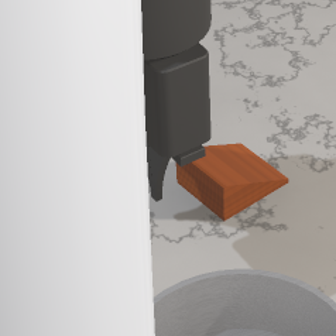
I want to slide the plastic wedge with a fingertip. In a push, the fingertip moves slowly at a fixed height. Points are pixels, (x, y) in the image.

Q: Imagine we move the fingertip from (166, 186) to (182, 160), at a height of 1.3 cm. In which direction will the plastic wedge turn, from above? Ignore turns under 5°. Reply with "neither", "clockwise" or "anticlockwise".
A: clockwise
